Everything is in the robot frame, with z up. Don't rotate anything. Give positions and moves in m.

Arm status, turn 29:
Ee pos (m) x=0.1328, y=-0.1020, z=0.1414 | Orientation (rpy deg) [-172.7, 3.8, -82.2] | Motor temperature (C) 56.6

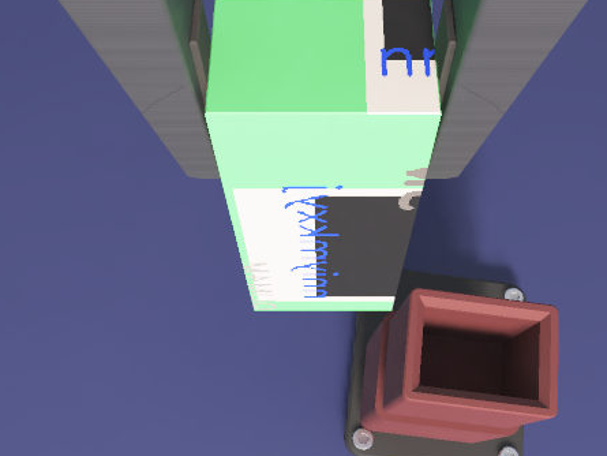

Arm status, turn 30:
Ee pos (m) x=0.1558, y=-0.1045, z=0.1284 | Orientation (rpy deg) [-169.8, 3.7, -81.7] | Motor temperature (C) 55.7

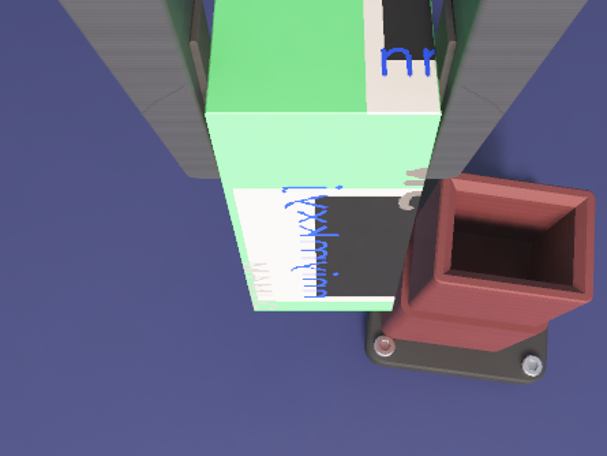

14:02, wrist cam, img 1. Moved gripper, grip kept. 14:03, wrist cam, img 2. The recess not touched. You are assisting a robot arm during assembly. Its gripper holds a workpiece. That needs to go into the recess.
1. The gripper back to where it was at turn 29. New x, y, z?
x=0.1328, y=-0.1020, z=0.1414

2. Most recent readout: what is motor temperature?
55.7 C
